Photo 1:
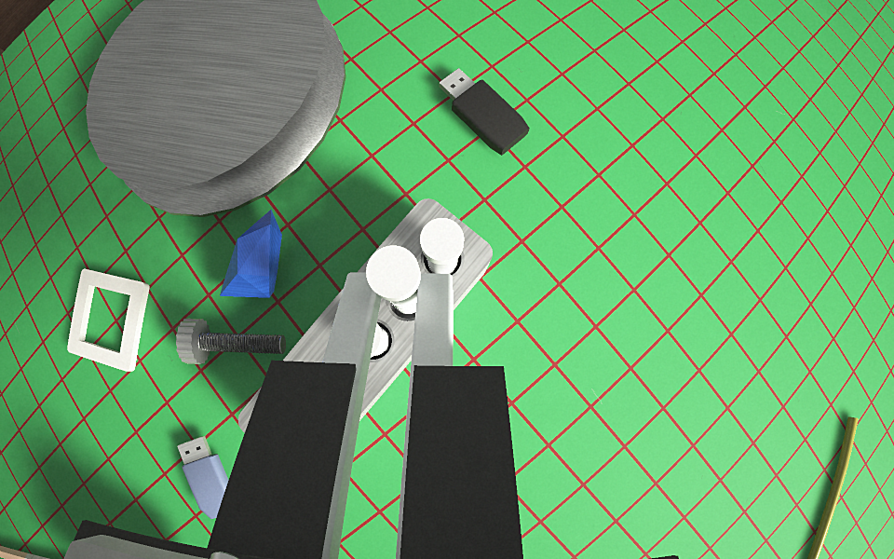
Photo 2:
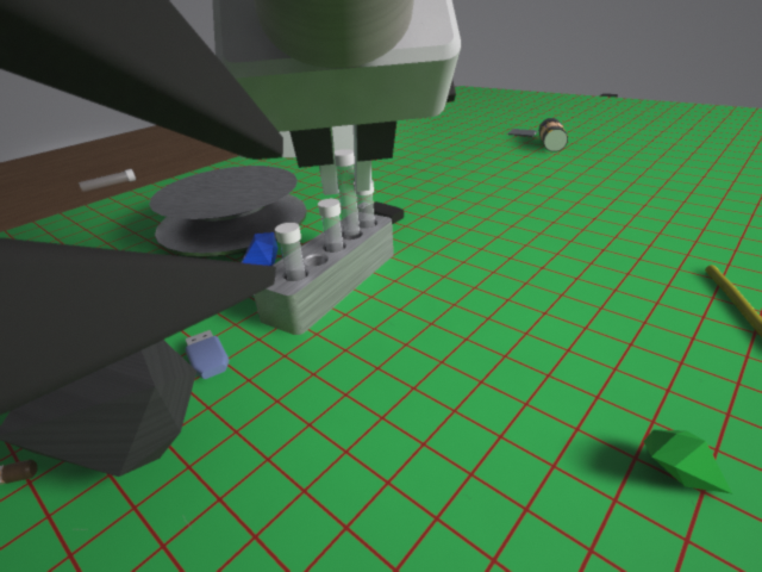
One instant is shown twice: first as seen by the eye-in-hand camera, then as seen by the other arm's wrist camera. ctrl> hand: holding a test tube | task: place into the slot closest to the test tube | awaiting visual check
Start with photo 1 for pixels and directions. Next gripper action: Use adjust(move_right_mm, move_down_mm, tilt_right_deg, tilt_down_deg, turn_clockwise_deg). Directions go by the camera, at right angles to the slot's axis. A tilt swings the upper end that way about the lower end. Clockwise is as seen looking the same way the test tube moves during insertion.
adjust(-0.3, 0.0, 0, 1, 0)
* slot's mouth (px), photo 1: [407, 299]
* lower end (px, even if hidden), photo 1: [408, 298]
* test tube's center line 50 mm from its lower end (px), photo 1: [394, 274]
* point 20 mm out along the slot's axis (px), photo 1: [403, 292]
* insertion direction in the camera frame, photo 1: [0.00, 0.15, 0.99]
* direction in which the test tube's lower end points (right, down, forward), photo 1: [0.00, 0.16, 0.99]
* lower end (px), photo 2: [351, 232]
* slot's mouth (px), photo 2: [351, 234]
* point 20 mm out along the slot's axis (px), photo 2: [348, 207]
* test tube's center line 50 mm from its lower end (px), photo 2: [343, 159]
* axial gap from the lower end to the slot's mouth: 1.5 mm
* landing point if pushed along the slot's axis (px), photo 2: [351, 234]
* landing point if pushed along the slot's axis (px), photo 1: [408, 299]
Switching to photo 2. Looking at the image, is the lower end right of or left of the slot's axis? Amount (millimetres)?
right, 0.3 mm
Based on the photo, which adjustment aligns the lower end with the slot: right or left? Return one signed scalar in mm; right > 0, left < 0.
-0.3
